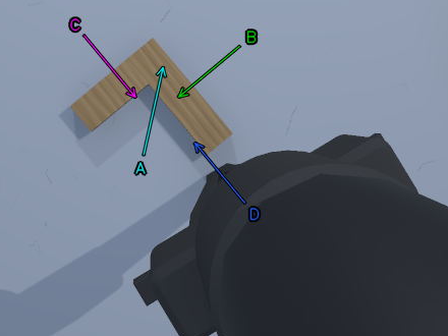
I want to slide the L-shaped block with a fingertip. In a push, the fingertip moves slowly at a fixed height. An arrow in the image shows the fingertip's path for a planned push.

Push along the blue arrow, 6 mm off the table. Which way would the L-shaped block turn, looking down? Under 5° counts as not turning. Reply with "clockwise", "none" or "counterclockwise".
none
